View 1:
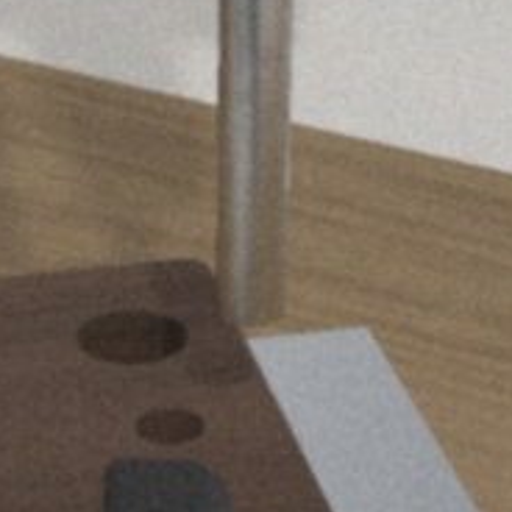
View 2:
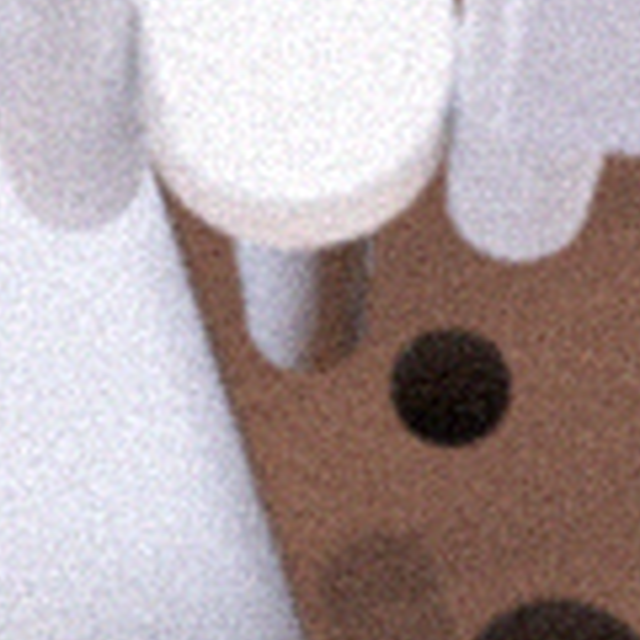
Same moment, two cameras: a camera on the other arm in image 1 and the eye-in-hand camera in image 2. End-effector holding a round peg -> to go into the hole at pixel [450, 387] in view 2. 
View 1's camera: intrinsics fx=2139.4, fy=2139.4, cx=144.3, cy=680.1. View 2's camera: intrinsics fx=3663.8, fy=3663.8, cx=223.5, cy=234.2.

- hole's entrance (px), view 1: (169, 426)
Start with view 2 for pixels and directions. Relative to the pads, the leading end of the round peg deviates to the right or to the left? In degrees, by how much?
0°
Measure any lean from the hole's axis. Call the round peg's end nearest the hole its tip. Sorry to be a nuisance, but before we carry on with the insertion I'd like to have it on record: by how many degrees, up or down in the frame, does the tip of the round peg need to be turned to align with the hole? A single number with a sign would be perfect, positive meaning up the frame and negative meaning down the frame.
-2°
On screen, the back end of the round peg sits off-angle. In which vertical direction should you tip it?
Up
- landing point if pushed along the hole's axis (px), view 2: (312, 365)
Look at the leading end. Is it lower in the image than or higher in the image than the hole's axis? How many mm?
1.6 mm higher
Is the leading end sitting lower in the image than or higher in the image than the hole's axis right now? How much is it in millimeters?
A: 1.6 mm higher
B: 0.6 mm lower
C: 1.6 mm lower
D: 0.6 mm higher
A
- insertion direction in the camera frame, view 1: [0.01, 0.79, 0.61]
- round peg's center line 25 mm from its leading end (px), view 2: (304, 229)
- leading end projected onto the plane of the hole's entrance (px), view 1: (247, 437)
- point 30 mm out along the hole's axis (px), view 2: (461, 283)
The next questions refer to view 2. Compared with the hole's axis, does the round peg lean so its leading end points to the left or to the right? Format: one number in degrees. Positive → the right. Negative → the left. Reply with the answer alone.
0
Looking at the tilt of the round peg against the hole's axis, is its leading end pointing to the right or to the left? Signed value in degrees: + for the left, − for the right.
0
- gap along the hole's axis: 16.0 mm
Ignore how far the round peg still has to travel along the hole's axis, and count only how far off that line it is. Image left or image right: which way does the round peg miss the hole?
Image left
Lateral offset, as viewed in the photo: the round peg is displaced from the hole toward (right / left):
Left
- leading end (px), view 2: (308, 312)
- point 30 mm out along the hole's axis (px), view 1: (169, 184)
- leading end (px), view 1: (250, 312)
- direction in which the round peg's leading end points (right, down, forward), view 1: [0.01, 0.82, 0.58]
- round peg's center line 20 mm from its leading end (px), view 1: (253, 137)
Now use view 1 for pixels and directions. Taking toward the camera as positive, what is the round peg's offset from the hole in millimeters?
2.2 mm
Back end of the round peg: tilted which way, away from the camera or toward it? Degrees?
Away from the camera, 2°
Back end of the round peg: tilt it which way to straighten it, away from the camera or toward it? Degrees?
Toward the camera, 2°
